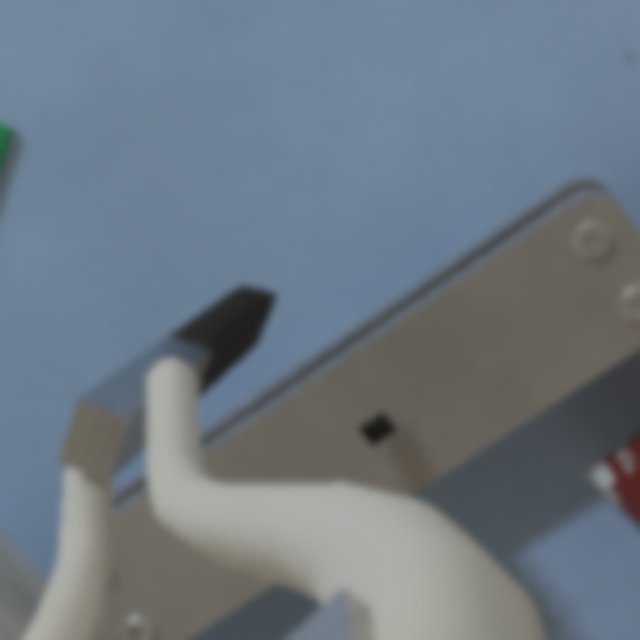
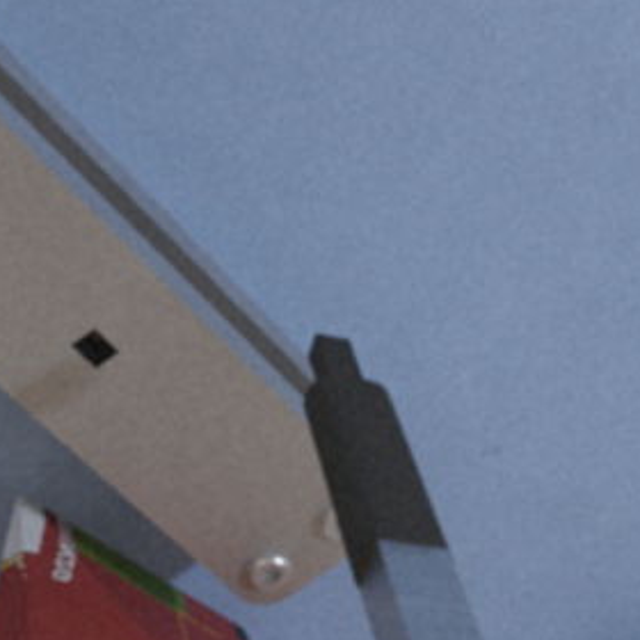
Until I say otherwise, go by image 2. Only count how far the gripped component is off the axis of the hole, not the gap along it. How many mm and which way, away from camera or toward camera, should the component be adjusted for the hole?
13.2 mm away from the camera.

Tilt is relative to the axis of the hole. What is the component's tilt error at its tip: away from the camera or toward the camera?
The tip is off by 7° away from the camera.

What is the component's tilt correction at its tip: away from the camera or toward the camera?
The tip needs 7° toward the camera.

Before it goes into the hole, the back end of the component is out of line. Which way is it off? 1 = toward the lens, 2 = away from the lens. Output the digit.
1

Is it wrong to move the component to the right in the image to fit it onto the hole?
Yes

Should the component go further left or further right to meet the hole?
left

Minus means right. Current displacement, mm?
-23.9 mm

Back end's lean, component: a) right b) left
a

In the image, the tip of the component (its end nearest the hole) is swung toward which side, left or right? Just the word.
left

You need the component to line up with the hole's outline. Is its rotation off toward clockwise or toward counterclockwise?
It's off toward counterclockwise.

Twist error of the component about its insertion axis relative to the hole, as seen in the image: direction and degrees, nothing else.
counterclockwise 35°

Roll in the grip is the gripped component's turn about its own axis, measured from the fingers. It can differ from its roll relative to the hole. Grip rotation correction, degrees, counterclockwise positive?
-25°
